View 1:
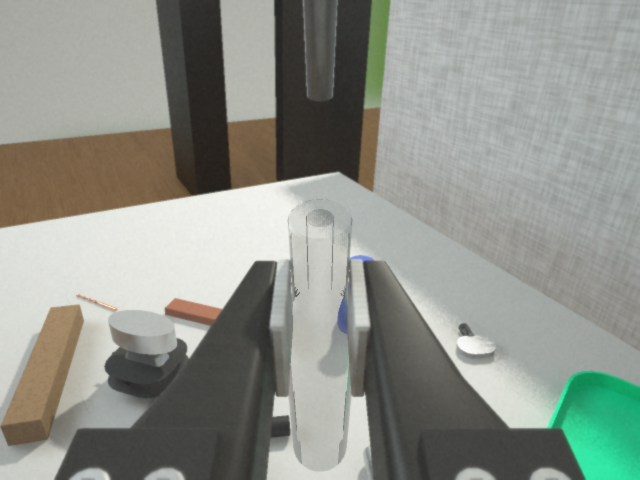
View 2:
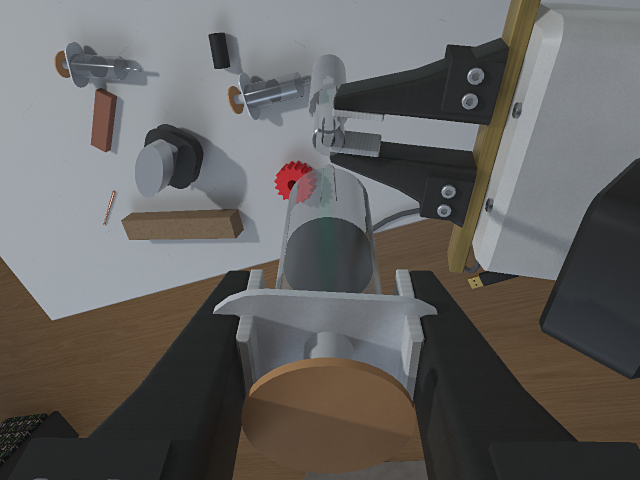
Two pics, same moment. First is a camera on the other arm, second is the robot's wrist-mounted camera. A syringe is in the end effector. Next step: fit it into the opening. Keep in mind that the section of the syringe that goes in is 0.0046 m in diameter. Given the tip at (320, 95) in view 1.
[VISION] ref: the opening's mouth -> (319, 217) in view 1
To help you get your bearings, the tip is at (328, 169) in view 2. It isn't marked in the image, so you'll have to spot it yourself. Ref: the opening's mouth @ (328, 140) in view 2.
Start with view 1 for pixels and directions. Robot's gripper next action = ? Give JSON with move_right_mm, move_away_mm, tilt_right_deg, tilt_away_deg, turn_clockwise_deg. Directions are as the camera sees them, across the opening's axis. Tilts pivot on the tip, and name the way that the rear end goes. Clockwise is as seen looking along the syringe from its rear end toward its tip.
{"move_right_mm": 0.0, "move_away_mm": 0.0, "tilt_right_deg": 0, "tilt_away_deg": 0, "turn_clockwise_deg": 0}
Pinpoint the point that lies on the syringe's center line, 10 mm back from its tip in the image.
(320, 21)
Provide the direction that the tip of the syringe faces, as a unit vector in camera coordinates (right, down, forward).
[0.00, 0.73, 0.69]
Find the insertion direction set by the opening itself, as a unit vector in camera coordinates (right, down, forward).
[0.00, 0.73, 0.69]
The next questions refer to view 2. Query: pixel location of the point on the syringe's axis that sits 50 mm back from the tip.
(328, 268)
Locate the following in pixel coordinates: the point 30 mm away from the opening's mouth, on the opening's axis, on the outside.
(328, 179)
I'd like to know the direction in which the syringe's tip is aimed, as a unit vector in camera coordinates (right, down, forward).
[0.02, -0.55, 0.83]
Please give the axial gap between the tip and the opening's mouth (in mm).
23.0 mm
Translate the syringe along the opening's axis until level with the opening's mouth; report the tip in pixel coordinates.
(328, 140)
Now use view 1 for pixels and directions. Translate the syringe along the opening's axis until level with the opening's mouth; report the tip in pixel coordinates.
(320, 217)
